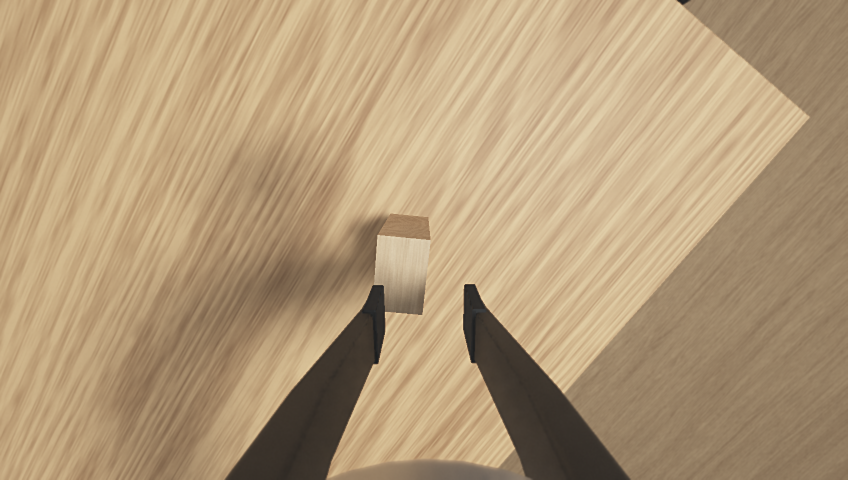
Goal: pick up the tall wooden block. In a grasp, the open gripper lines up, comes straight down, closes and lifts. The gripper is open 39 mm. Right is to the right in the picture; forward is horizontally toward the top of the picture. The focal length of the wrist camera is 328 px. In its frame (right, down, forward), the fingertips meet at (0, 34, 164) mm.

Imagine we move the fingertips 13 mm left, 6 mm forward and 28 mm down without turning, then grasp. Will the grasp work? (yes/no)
yes

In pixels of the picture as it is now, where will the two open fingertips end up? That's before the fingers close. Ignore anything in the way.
(368, 277) and (435, 276)

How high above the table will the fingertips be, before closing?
64 mm

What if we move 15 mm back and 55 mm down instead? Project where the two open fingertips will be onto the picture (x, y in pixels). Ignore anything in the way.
(394, 293) and (452, 292)

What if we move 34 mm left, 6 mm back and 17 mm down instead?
(327, 305) and (397, 304)

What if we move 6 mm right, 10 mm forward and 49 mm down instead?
(403, 260) and (464, 259)

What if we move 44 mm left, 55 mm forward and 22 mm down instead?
(302, 192) and (377, 191)

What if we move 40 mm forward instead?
(382, 228) and (465, 227)

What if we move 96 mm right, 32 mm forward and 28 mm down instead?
(561, 233) and (630, 232)

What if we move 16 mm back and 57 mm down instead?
(394, 293) and (452, 293)
